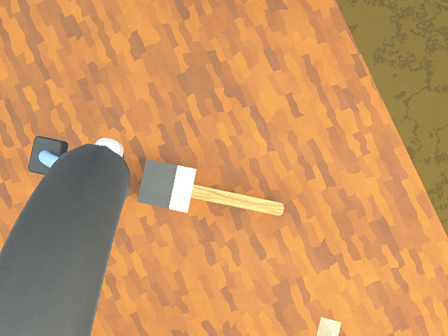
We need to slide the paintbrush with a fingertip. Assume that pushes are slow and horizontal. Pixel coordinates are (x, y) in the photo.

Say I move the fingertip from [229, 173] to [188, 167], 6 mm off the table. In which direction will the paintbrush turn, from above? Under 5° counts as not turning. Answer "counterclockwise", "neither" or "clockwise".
counterclockwise
